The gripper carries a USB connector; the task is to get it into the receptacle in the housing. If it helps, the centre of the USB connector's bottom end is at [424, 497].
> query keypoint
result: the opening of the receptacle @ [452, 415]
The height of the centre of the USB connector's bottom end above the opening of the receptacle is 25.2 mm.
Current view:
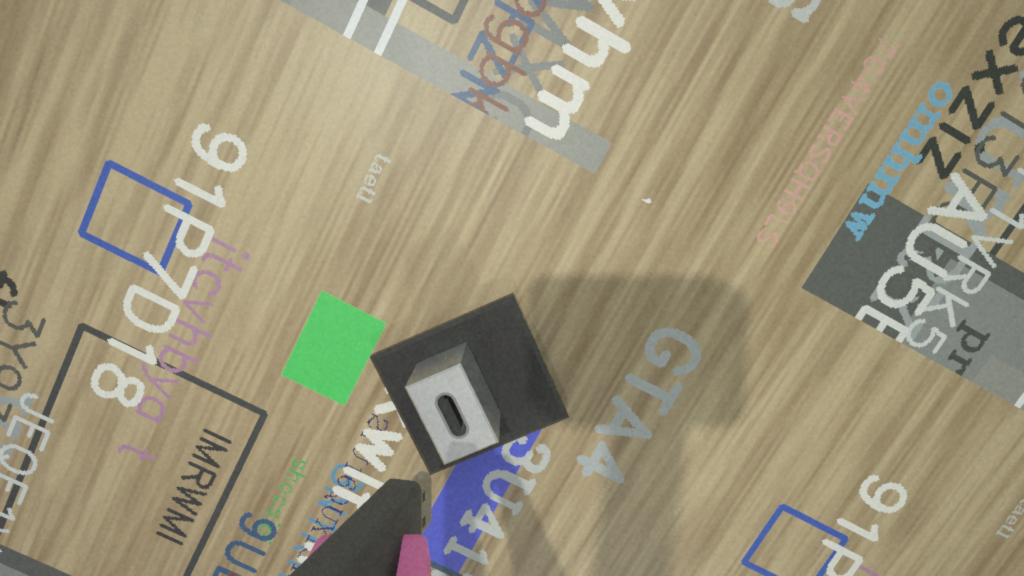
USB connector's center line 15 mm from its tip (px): [377, 554]
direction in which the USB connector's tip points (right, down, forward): [0.21, -0.07, 0.97]
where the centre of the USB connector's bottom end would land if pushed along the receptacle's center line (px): [444, 423]
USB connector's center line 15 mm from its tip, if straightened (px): [404, 568]
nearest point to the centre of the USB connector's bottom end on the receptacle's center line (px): [433, 488]
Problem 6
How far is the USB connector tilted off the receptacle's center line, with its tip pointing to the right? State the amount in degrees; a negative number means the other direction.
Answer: 13.6
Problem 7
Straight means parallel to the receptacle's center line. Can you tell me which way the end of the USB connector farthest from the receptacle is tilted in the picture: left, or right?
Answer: Left
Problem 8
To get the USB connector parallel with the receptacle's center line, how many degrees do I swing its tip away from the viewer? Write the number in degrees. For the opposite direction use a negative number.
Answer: -2.7
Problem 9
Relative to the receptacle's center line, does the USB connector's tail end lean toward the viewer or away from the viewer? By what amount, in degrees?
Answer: toward, 2.7°
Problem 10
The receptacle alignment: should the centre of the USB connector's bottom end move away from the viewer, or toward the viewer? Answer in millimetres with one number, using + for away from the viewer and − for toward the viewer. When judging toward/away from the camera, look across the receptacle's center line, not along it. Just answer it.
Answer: -1.8
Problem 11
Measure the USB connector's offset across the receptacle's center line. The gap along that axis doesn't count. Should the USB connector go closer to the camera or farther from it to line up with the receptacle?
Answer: Closer
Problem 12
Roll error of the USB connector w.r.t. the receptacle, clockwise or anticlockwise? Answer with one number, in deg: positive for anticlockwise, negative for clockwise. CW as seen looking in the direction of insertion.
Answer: -24.0
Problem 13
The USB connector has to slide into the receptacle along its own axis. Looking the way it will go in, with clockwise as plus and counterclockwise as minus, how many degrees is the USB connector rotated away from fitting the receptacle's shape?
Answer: +24.0°
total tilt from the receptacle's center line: 13.8°
